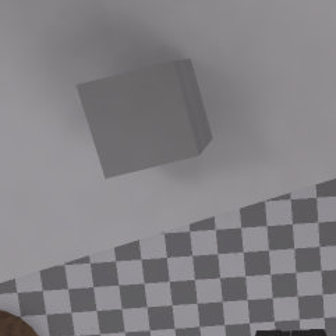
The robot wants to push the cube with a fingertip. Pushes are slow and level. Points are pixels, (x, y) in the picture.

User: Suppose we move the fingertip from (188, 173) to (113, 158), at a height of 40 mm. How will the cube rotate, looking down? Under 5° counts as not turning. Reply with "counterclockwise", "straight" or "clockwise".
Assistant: clockwise
